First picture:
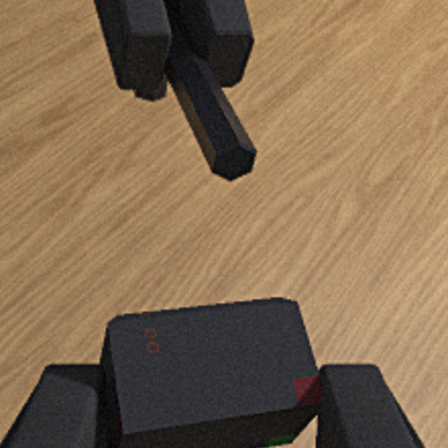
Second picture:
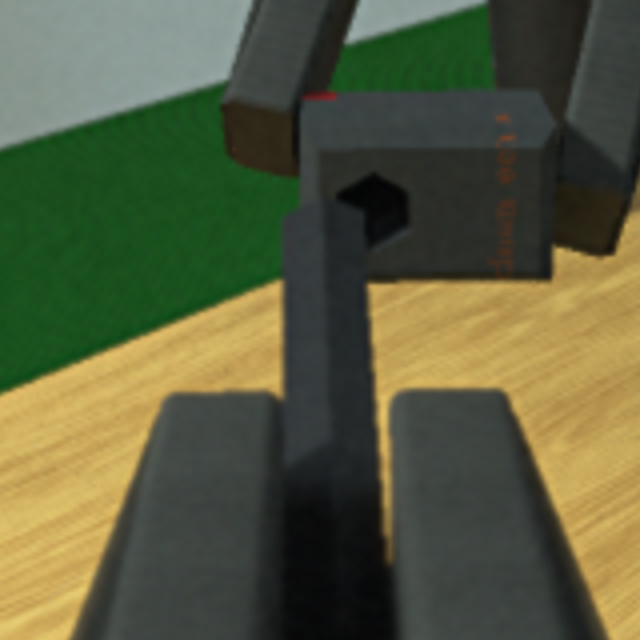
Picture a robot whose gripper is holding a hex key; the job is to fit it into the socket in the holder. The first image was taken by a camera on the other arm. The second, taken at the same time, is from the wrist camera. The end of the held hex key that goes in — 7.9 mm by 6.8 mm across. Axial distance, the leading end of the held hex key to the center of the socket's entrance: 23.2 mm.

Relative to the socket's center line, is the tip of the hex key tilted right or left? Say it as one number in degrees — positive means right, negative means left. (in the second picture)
-0.6
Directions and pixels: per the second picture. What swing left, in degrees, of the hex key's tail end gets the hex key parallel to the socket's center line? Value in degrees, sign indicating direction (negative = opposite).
0.6
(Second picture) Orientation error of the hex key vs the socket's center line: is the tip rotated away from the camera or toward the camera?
Toward
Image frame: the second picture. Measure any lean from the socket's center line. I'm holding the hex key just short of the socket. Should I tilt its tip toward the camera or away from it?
Away from the camera.
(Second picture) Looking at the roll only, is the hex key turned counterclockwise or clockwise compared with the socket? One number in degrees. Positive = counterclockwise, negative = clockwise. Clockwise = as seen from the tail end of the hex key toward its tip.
3.1
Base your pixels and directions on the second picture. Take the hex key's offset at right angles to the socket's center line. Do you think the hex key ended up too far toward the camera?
Yes
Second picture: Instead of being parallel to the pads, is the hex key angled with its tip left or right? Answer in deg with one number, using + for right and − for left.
-1.2
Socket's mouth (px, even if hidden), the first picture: (229, 322)
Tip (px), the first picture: (235, 163)
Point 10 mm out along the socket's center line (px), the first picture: (214, 261)
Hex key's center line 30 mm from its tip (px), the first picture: (186, 69)
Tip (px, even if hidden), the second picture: (324, 229)
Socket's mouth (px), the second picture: (373, 212)
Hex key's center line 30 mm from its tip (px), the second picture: (333, 496)
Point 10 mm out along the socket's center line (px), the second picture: (376, 247)
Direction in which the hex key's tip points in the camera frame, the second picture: [-0.03, -0.48, 0.88]
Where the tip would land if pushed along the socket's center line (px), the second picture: (324, 150)
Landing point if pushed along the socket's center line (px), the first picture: (273, 297)
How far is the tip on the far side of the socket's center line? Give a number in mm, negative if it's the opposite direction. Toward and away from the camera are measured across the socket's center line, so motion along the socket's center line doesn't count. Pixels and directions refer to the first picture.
-4.6
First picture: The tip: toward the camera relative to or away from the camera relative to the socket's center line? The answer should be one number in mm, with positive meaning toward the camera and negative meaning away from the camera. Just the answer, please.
4.6
